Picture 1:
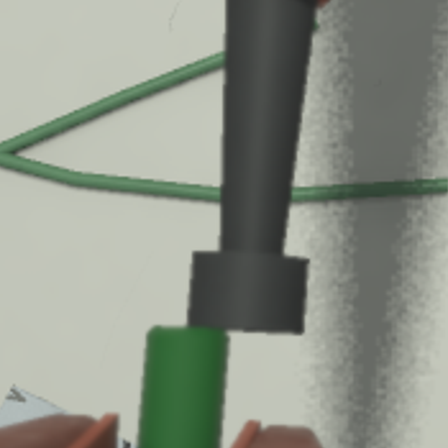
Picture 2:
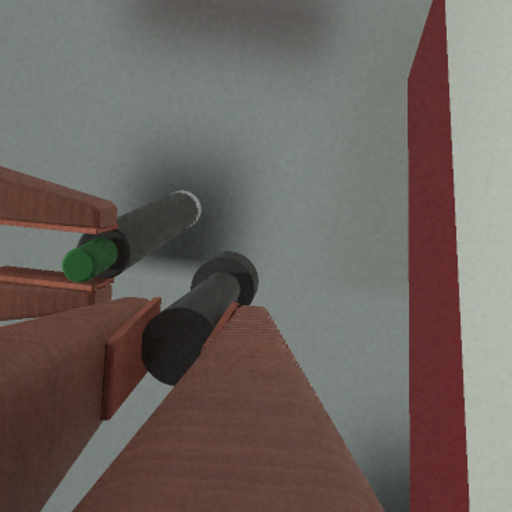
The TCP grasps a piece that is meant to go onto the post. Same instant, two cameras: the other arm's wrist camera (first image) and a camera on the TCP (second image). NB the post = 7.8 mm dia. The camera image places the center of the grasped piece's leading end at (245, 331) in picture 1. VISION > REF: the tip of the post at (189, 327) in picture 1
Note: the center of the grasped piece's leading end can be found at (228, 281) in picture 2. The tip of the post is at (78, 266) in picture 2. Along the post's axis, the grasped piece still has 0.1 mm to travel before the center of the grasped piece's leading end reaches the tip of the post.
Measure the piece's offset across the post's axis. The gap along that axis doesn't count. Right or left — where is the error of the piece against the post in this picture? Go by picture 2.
Right
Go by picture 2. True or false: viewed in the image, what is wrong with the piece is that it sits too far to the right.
True
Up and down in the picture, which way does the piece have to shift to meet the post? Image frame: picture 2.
Up
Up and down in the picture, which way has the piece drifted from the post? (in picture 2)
Down
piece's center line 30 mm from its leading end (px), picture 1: (265, 79)
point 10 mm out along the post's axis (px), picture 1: (198, 222)
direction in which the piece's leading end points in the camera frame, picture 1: [-0.05, 0.99, -0.16]
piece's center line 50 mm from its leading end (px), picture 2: (185, 339)
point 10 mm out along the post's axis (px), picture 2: (63, 274)
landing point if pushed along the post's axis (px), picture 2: (228, 281)
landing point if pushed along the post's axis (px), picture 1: (245, 333)
